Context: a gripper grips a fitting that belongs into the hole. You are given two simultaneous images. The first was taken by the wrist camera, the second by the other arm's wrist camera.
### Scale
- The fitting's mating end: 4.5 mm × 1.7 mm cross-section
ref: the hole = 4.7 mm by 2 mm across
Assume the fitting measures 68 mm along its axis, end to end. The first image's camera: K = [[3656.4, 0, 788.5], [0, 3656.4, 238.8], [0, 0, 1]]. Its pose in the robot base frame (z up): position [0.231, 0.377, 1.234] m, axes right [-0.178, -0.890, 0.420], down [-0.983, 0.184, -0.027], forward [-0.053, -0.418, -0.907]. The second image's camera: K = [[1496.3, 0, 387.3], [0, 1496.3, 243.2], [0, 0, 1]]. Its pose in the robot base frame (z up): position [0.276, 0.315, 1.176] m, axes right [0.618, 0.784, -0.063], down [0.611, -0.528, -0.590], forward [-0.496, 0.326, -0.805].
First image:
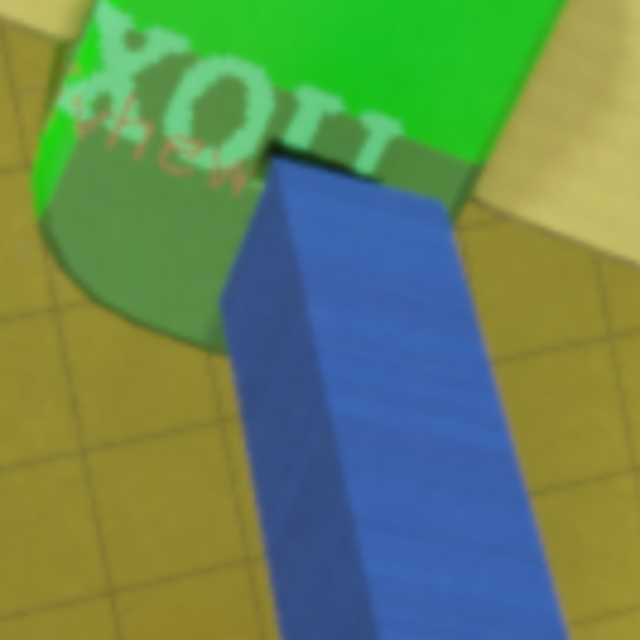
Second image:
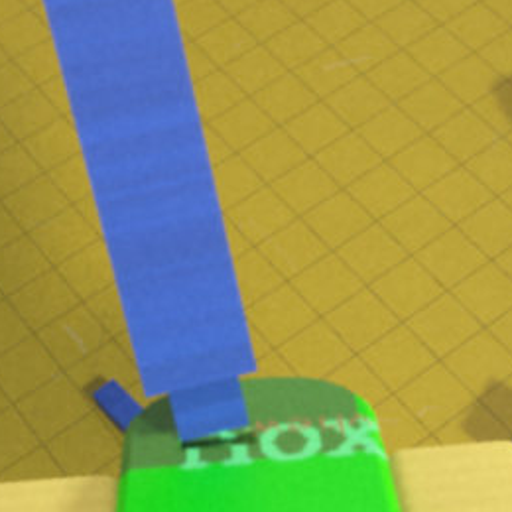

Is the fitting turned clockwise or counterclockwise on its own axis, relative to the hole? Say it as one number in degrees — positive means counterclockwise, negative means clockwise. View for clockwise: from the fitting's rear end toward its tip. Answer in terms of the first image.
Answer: +3.5

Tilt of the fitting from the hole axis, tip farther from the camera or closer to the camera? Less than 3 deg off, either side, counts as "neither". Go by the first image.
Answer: closer

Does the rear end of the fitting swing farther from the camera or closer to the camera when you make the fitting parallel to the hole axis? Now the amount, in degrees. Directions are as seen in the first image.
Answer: closer, 3.9 deg

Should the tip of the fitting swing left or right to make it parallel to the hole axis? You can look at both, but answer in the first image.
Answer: right

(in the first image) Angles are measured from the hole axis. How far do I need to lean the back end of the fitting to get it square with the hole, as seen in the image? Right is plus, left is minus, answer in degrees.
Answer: -7.2°

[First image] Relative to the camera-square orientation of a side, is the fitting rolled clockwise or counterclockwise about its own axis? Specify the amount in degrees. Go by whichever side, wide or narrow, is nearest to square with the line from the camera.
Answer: clockwise, 31.1 deg

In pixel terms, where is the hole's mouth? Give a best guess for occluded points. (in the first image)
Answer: (315, 181)

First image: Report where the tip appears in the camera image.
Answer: (317, 191)

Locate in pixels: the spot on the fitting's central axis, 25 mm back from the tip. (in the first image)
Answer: (402, 555)

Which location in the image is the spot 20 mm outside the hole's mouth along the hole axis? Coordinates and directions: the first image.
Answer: (310, 431)

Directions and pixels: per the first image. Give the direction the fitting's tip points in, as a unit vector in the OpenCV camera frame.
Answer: [-0.22, -0.52, 0.83]

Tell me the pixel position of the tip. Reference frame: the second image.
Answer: (214, 427)

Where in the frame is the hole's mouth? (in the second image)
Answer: (216, 438)

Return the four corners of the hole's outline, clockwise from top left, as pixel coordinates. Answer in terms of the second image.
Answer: (180, 434), (252, 428), (253, 442), (180, 448)

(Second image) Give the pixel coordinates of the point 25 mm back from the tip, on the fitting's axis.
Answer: (123, 53)

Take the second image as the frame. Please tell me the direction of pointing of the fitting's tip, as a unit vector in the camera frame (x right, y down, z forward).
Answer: [0.18, 0.92, 0.34]

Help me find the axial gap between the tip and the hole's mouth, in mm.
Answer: 0.8 mm

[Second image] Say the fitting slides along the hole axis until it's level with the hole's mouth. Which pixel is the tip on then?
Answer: (215, 438)

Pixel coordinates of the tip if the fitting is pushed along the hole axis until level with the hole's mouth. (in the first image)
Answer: (317, 182)

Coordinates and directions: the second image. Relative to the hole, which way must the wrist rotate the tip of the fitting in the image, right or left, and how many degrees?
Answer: Left, 8.2 degrees

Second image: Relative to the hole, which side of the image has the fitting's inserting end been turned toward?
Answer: Right
